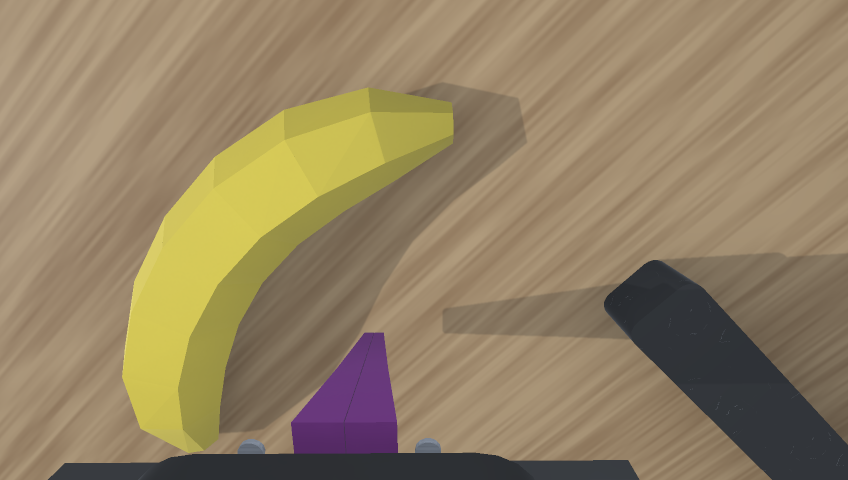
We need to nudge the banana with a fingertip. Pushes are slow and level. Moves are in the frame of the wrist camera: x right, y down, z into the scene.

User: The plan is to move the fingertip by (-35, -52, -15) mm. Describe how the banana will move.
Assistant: It slides, and turns counterclockwise by about 25° (seen from above).

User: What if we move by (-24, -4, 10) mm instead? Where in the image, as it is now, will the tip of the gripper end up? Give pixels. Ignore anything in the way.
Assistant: (310, 326)

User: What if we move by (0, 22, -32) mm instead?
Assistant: (361, 459)

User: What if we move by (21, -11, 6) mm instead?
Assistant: (437, 308)

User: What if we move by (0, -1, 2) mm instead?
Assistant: (375, 340)
